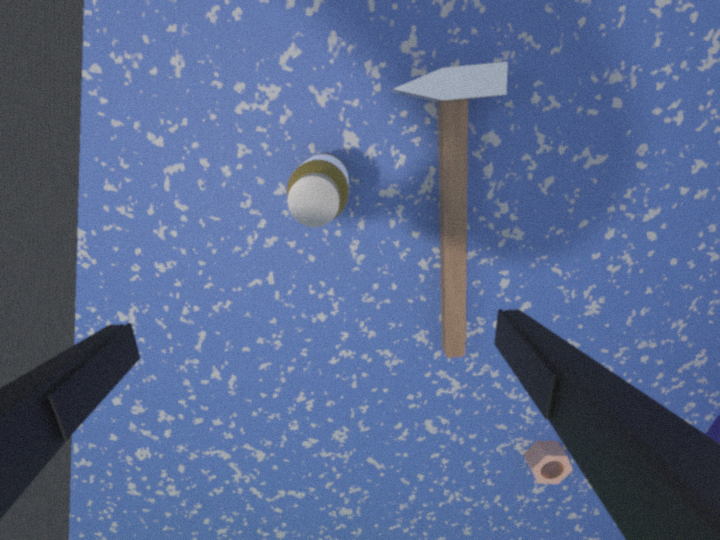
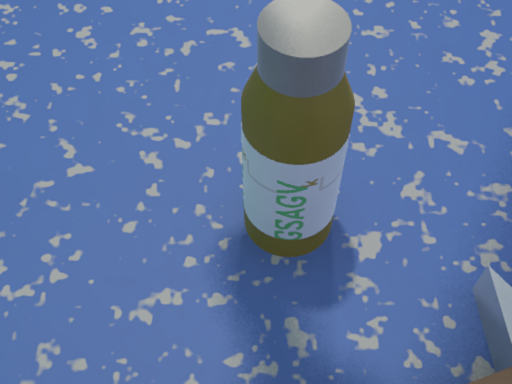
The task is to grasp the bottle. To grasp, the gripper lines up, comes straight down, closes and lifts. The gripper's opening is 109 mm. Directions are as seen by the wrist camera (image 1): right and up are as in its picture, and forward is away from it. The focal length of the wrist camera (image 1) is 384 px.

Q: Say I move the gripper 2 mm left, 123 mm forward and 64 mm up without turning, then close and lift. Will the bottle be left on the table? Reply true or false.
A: false
